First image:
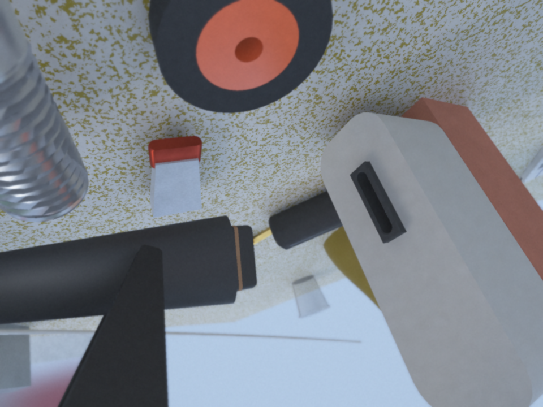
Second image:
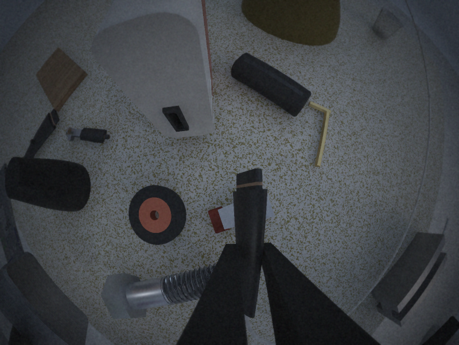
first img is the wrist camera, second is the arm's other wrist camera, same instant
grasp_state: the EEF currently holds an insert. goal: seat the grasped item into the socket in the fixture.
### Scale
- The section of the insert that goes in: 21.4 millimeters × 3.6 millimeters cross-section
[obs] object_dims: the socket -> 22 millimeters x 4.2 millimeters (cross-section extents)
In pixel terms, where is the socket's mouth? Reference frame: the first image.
[372, 201]
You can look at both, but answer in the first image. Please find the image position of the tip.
[251, 255]
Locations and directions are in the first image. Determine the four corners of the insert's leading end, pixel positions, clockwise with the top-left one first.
[246, 227], [252, 226], [257, 285], [251, 285]
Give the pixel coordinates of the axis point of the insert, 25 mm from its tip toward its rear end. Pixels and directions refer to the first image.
[182, 264]
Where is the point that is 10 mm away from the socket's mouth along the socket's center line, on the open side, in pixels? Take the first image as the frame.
[350, 203]
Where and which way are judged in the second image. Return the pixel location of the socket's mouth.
[177, 122]
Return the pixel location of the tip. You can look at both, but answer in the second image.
[248, 171]
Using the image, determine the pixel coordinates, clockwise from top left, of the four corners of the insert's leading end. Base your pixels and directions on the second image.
[235, 174], [255, 168], [262, 168], [241, 174]
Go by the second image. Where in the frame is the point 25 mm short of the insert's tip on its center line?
[248, 225]
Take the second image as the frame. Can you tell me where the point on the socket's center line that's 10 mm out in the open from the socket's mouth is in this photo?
[177, 140]
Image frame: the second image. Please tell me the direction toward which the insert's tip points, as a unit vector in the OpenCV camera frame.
[0.00, -0.99, 0.15]
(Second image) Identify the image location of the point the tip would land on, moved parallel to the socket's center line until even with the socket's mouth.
[242, 116]
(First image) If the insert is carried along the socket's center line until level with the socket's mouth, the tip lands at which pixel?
[314, 246]
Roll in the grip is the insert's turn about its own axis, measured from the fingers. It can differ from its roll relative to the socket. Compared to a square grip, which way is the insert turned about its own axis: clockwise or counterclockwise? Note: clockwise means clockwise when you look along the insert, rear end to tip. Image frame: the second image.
clockwise
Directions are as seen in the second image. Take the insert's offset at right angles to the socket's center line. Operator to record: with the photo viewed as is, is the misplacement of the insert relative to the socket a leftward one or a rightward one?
Rightward
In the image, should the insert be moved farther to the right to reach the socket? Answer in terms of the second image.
No
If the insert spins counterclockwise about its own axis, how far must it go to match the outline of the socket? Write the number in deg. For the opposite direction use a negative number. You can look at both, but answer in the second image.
+22
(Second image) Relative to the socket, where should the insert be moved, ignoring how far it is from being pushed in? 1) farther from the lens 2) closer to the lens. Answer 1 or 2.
1
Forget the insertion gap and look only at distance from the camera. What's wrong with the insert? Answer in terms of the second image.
Too close to the camera.
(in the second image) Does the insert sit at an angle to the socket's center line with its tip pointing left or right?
right
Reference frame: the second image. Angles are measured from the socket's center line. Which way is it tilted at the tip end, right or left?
right
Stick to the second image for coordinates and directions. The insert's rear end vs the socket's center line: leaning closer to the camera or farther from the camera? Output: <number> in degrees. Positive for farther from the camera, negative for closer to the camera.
0
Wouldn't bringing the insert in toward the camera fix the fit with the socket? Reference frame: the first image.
Yes
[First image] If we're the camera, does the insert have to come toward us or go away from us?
toward us
